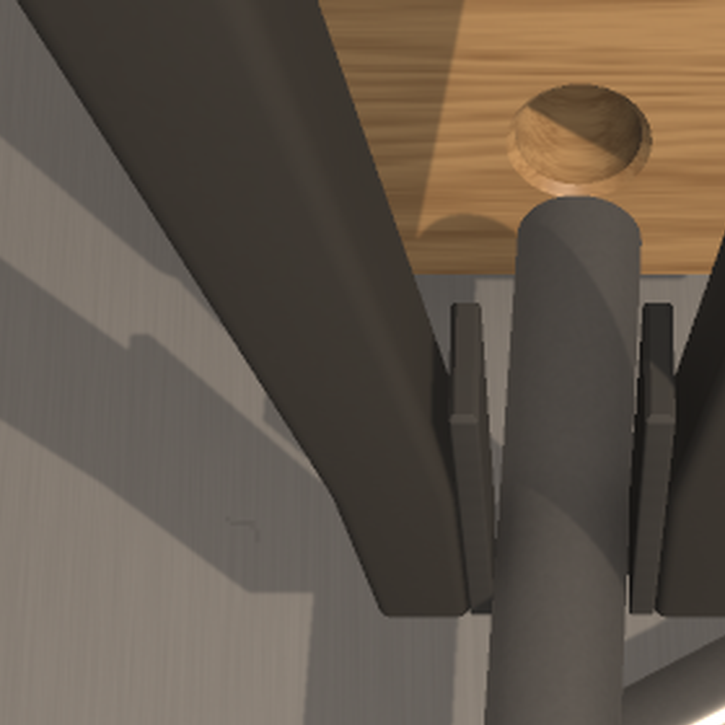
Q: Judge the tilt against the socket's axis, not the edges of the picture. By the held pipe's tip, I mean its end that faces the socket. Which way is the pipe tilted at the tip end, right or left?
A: Right
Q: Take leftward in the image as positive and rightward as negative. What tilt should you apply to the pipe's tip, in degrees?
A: 3°
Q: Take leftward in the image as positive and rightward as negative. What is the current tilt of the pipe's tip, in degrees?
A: -3°
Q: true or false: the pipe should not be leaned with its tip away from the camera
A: false
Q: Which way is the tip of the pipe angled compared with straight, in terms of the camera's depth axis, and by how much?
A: Toward the camera, 2°
